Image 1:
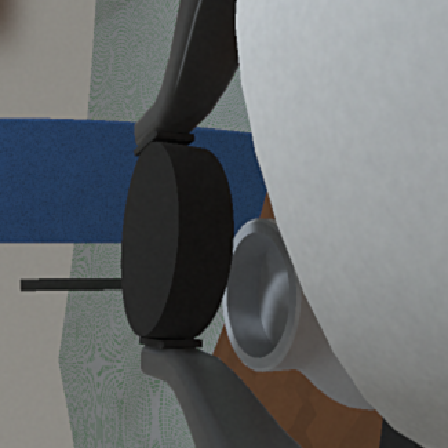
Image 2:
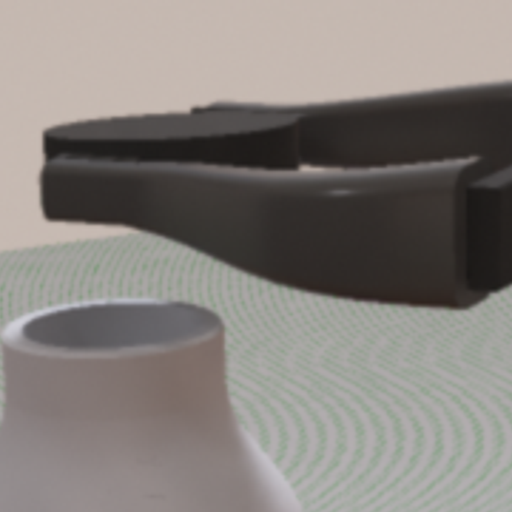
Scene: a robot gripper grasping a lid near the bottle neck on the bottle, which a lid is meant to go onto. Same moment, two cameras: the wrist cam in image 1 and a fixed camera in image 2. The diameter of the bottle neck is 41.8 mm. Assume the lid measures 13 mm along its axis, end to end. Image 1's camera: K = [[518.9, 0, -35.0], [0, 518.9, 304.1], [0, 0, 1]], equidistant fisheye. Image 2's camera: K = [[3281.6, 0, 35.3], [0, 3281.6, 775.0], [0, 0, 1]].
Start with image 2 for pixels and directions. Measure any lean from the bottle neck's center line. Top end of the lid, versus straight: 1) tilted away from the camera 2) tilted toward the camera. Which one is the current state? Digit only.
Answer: 1

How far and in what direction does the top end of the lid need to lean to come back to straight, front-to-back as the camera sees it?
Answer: 5° toward the camera

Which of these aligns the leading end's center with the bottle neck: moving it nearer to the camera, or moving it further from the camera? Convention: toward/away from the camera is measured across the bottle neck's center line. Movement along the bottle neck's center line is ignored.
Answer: nearer

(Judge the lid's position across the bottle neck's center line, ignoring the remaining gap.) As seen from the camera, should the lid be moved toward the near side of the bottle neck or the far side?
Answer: near

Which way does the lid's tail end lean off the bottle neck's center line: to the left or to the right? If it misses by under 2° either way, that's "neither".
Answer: neither
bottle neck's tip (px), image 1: (255, 295)
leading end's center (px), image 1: (193, 243)
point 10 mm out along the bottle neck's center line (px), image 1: (224, 295)
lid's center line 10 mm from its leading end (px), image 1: (155, 239)
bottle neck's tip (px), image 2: (112, 325)
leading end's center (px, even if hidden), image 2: (172, 194)
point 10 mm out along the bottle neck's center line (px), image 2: (109, 272)
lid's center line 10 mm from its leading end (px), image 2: (170, 140)
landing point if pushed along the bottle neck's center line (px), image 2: (177, 311)
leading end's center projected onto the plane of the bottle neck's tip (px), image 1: (266, 245)
